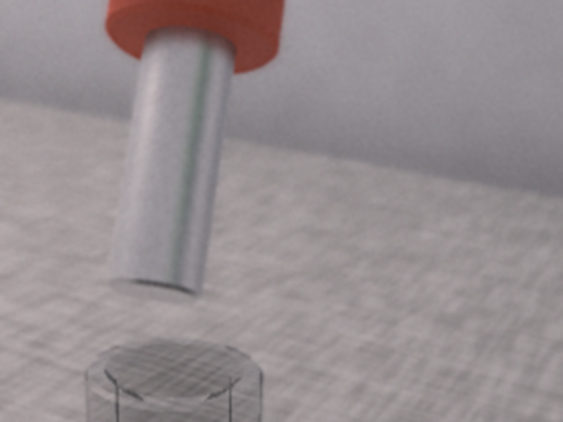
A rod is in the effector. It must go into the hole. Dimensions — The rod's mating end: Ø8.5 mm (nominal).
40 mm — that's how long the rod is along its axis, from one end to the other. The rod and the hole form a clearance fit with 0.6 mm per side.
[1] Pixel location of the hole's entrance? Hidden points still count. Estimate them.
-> (173, 368)

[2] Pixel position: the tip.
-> (153, 294)

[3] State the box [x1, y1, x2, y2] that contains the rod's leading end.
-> [109, 283, 197, 303]

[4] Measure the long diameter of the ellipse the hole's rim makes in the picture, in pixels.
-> 116 px

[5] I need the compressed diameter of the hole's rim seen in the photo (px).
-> 45 px

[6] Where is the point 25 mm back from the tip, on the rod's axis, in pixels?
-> (193, 27)

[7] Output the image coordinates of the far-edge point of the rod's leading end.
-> (150, 300)

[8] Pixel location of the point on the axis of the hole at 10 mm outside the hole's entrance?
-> (174, 253)

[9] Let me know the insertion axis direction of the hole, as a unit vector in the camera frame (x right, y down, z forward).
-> [0.00, 0.98, 0.21]

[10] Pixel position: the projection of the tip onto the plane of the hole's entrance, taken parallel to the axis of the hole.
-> (153, 346)

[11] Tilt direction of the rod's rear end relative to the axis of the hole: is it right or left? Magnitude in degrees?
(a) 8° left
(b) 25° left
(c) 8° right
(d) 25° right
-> c

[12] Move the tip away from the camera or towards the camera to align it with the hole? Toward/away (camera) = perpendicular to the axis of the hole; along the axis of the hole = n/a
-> Towards

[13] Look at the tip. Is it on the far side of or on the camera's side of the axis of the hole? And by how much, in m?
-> Far side, 0.0049 m

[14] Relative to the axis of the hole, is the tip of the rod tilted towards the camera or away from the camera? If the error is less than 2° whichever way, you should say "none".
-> Towards

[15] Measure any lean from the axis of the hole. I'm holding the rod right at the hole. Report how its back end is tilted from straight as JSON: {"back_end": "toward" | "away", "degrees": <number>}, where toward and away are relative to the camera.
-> {"back_end": "away", "degrees": 29}
